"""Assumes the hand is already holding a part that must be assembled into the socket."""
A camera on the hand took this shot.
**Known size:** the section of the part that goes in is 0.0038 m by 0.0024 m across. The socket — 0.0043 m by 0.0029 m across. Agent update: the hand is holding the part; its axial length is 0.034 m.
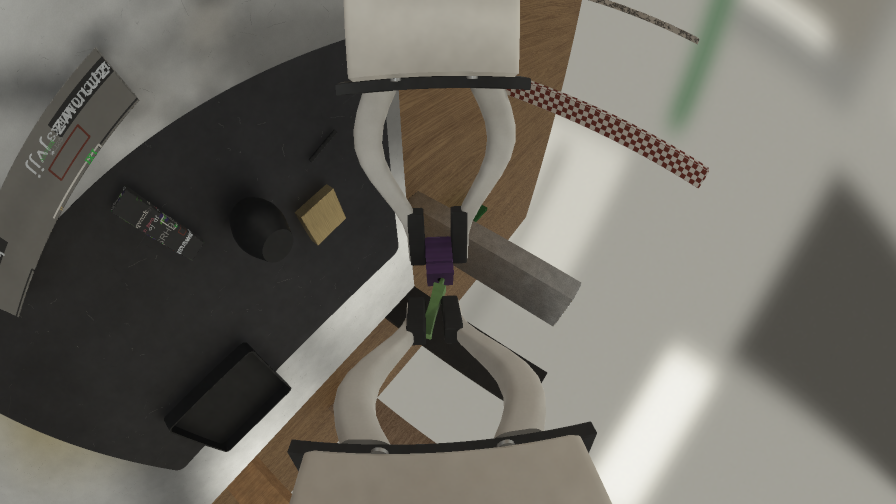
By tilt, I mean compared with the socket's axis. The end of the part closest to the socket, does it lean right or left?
It leans right.
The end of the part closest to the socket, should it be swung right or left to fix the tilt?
It should be swung left.
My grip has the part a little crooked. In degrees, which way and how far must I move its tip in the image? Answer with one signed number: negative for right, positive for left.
19.7°
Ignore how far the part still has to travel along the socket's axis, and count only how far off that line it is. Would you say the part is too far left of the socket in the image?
No
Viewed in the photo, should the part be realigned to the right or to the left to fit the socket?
Left
